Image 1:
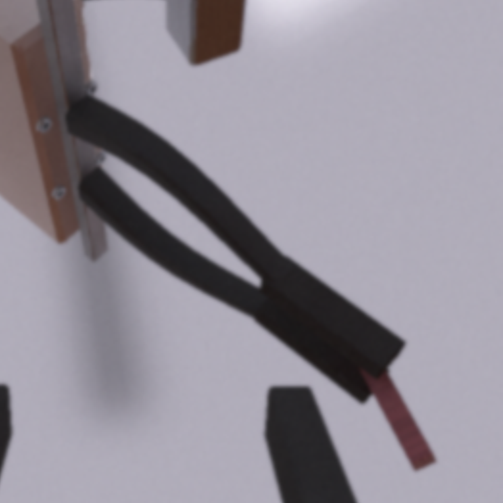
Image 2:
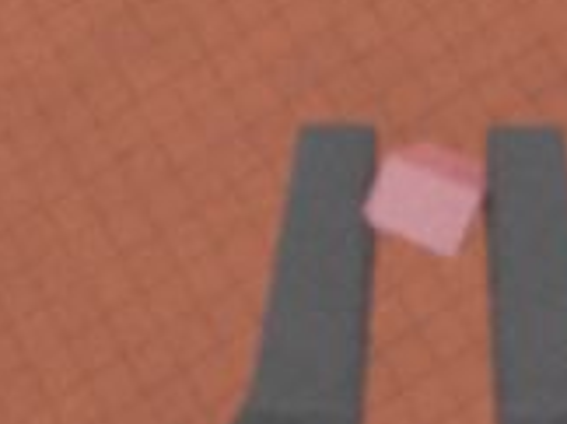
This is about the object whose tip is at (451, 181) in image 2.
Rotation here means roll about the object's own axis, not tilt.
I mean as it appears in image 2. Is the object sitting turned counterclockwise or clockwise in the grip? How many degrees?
21.7° clockwise

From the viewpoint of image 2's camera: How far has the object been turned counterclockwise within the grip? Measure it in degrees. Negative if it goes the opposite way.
-21.7

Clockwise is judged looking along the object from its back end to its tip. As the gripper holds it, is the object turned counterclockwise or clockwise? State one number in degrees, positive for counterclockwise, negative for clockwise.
-21.7
